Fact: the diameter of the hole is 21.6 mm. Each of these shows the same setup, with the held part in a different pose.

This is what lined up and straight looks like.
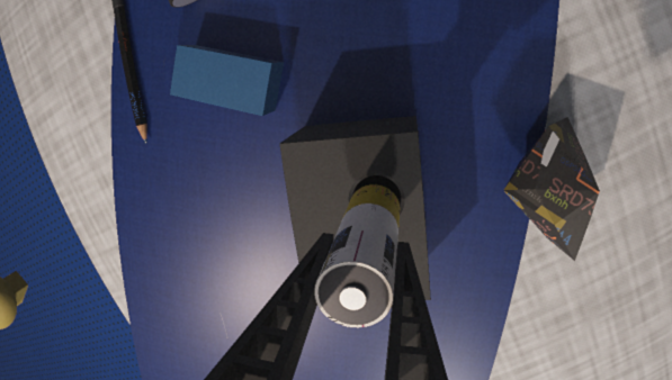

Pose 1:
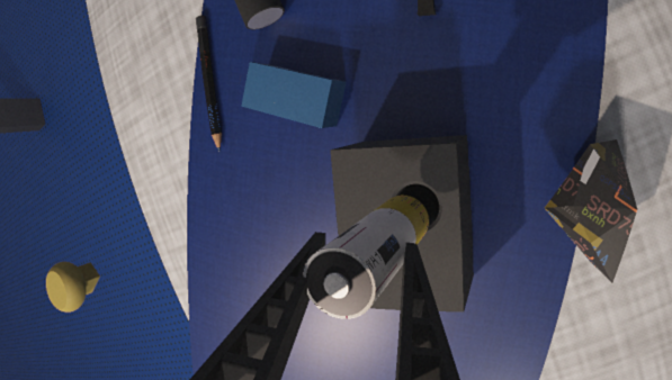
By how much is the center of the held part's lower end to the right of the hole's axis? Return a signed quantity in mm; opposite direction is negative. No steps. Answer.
-0.1
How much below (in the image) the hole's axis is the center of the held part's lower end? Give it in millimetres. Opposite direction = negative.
+0.1
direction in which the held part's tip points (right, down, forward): [0.31, -0.04, 0.95]

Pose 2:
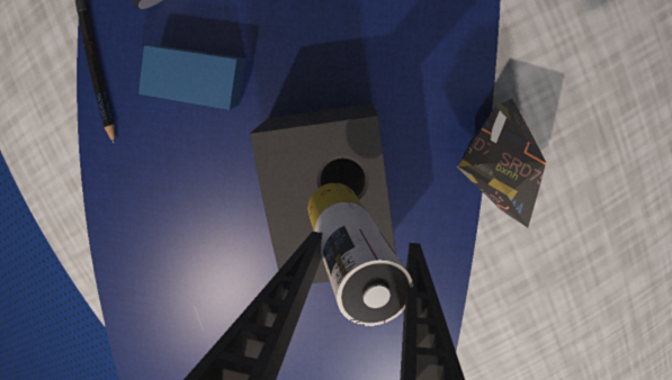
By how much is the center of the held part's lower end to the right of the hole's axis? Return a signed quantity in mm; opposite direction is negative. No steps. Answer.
-3.4
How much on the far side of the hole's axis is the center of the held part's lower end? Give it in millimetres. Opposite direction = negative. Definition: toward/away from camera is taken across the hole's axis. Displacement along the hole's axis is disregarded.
+2.9
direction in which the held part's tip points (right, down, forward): [-0.25, -0.16, 0.96]

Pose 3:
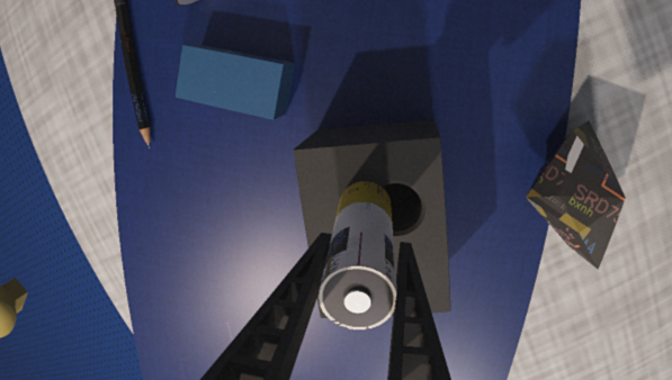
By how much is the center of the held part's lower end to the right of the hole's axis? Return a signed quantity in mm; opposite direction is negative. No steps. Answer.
-12.8
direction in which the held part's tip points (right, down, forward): [0.01, -0.18, 0.98]

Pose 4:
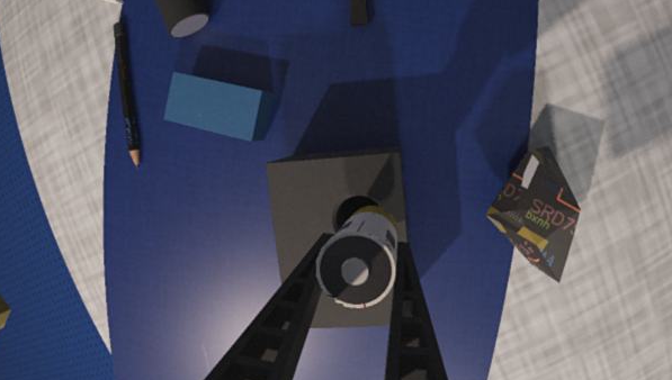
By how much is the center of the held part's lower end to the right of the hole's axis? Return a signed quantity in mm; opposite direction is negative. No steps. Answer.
+6.8
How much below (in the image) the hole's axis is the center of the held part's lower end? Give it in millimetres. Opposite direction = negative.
+1.7
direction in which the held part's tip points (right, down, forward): [0.06, 0.09, 0.99]

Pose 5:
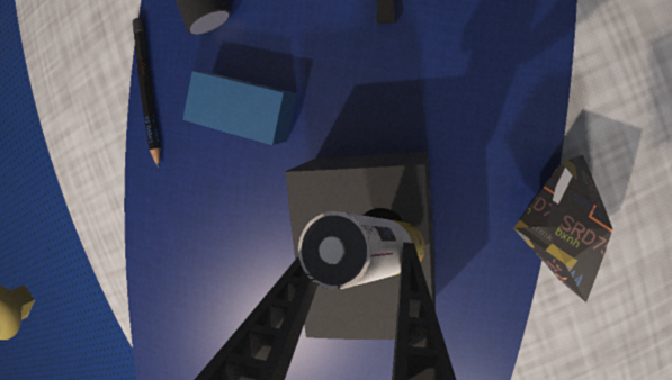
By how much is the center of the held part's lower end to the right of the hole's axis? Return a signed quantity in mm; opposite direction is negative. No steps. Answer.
+9.7
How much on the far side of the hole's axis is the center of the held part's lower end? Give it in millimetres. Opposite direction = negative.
+1.0
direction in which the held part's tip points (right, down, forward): [0.31, 0.25, 0.92]
